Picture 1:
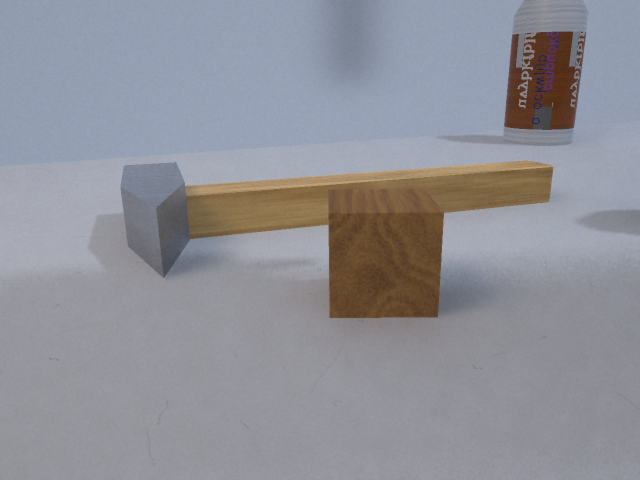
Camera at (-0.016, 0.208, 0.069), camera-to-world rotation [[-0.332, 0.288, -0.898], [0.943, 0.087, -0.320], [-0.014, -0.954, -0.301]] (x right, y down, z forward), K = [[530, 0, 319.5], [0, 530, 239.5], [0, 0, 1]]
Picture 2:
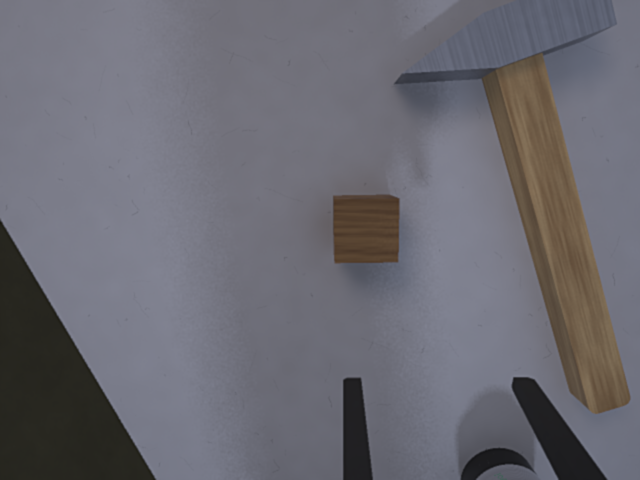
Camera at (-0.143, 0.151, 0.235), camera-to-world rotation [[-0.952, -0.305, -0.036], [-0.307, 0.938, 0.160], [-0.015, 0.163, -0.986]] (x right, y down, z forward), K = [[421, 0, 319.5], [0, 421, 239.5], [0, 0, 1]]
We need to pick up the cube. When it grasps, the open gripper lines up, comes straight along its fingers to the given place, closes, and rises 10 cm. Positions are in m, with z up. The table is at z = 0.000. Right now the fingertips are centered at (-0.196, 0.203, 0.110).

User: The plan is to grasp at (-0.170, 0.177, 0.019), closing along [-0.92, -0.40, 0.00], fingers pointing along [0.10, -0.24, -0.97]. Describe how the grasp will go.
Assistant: It's held firmly, and lifts cleanly.
